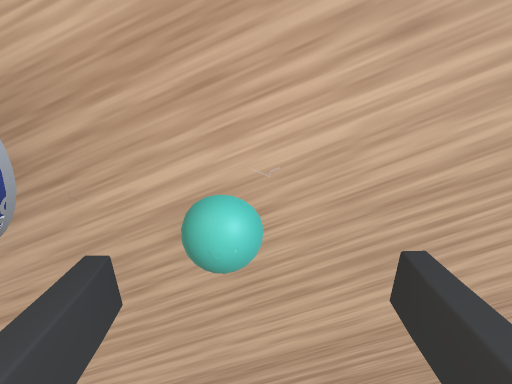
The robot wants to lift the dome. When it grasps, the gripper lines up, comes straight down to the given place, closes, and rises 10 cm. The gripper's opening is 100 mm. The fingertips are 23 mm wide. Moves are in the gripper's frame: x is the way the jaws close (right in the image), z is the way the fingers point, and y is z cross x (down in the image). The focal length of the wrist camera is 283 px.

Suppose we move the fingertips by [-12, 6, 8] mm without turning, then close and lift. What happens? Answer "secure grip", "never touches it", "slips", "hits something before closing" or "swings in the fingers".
slips

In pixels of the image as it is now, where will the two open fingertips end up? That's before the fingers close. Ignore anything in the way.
[98, 280] and [352, 276]
